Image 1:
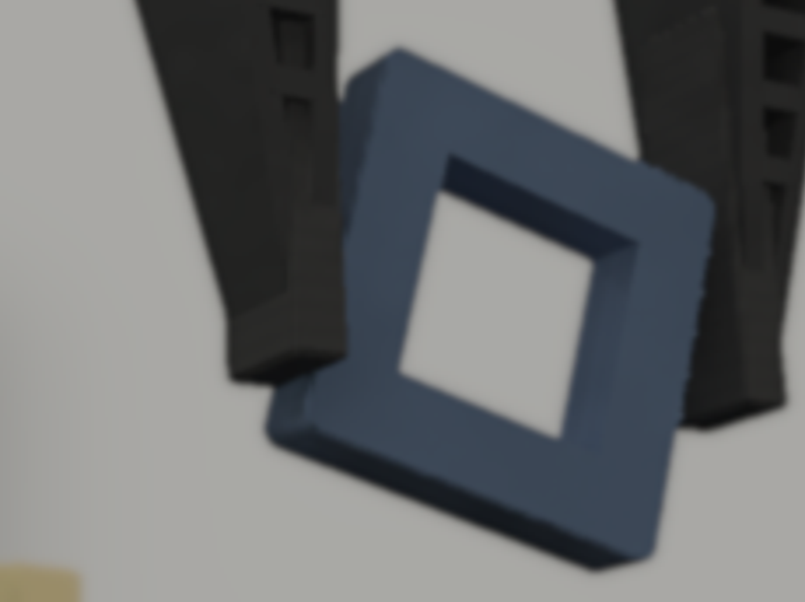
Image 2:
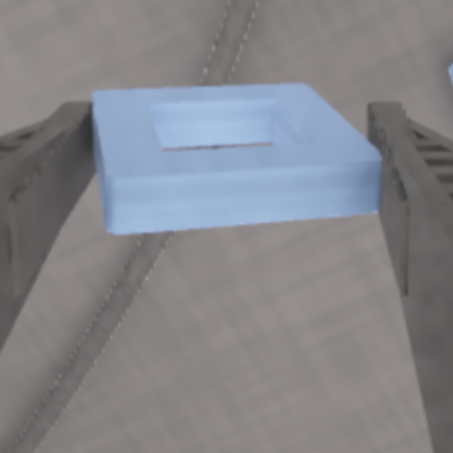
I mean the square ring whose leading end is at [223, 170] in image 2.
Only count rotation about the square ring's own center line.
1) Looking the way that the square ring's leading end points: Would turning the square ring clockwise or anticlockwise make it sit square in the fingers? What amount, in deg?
Clockwise, 16°
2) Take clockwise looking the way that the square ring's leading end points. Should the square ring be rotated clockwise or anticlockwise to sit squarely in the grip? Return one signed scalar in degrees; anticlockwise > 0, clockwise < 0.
-16
